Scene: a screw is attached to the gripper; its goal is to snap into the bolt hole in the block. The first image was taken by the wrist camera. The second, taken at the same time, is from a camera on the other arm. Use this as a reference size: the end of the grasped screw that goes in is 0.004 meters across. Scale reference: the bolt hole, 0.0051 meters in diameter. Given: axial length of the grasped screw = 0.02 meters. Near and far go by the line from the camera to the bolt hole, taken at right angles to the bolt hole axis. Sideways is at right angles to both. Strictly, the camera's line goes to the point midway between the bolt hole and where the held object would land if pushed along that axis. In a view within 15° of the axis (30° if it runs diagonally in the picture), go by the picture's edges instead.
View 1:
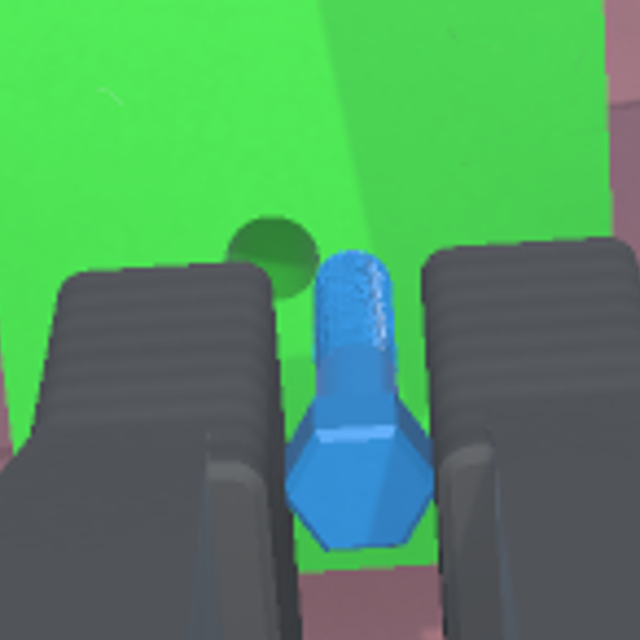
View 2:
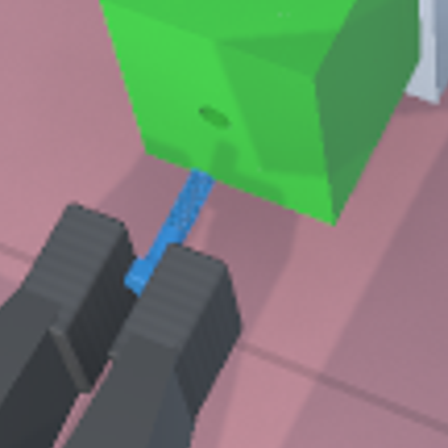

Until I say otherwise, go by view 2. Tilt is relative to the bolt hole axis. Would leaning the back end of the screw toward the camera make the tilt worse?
No

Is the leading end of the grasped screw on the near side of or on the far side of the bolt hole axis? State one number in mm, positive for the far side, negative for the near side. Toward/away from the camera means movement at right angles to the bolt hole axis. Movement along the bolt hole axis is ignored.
-5.2

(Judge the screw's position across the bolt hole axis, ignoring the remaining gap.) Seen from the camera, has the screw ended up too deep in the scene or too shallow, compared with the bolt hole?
Too shallow
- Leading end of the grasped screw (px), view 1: (352, 283)
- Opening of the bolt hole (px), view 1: (272, 259)
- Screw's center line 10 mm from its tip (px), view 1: (356, 381)
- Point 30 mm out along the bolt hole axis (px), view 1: (263, 538)
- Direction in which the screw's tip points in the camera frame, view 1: [0.00, -0.40, 0.92]
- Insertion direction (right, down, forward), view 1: [0.00, -0.36, 0.93]
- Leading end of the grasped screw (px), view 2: (203, 176)
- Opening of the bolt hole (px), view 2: (214, 117)
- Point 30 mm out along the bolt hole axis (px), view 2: (124, 279)
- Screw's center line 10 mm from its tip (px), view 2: (173, 233)
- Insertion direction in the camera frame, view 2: [0.41, -0.86, 0.32]
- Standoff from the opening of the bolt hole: 11.8 mm
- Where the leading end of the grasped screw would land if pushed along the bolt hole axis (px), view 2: (238, 113)
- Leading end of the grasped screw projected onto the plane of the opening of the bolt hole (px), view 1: (349, 190)

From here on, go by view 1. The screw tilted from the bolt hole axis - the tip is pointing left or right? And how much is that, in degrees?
Left, 0.3°

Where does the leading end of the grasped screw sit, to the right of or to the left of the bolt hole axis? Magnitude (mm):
Right, 4.2 mm

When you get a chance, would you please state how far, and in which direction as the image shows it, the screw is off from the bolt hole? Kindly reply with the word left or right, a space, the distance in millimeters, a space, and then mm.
right 4.2 mm
